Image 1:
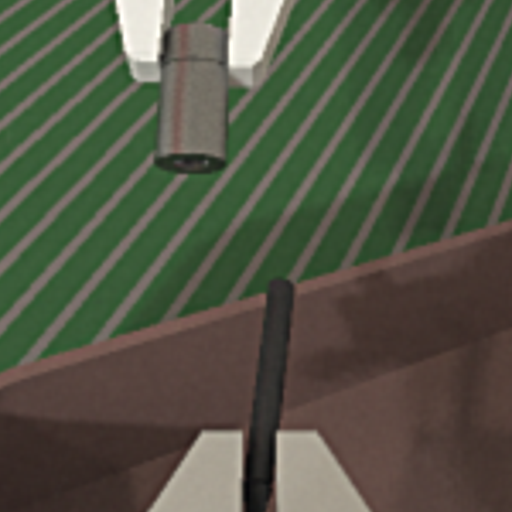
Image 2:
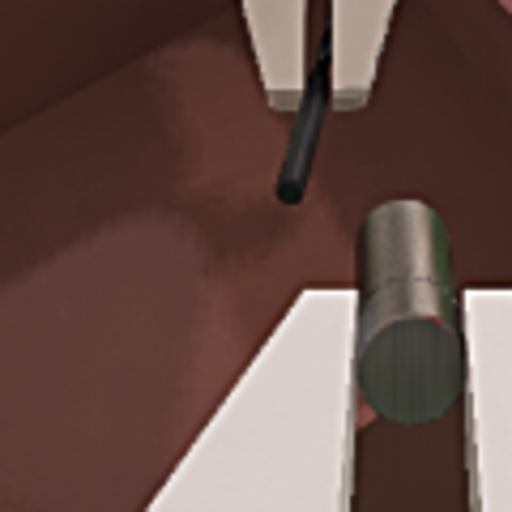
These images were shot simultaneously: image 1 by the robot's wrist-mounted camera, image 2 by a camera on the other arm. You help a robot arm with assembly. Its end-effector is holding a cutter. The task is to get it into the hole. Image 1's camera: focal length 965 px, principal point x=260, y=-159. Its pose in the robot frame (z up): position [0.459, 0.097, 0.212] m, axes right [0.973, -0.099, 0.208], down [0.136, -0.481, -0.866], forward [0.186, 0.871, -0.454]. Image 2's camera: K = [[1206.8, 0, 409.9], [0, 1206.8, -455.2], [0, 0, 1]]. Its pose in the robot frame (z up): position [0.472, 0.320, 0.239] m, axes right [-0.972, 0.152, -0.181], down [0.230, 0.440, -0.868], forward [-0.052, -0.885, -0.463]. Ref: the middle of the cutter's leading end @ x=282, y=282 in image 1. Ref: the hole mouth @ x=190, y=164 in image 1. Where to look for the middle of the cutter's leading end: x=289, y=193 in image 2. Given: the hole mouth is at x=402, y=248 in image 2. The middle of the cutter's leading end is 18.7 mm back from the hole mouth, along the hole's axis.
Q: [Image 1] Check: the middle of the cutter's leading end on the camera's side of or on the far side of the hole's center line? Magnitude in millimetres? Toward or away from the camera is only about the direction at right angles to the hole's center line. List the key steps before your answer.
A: Image 1: leading end at x=282, y=282, hole at x=190, y=164
Image 2: leading end at x=289, y=193, hole at x=402, y=248
Let g be the gap along the axis, d the offset away from image 1's camera, and s the offset to the right in image 1
s ≈ 16.0 mm
In image 1 it looks 18.2 mm out along the axis: 0.96 g + 0.28 d - 0.01 s = 18.2
In image 2 it looks 8.6 mm out along the axis: 0.5 g - 0.86 d + 0.05 s = 8.6
Solving: g = 18.6 mm, d = 1.8 mm
Answer: 1.8 mm to the far side

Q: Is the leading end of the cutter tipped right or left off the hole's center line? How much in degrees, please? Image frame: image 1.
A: 8° right

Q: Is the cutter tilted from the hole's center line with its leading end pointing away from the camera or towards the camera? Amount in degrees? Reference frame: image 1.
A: 6° away
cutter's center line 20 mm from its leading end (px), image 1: x=265, y=418
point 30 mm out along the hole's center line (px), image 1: x=181, y=356
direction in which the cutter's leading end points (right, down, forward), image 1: [0.14, -0.74, 0.65]
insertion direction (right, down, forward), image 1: [0.01, -0.82, 0.57]
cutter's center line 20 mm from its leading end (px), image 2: x=310, y=115
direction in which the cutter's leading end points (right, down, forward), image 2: [-0.08, 0.11, -0.99]
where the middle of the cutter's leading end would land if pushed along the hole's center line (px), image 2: x=282, y=268
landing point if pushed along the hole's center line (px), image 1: x=281, y=168
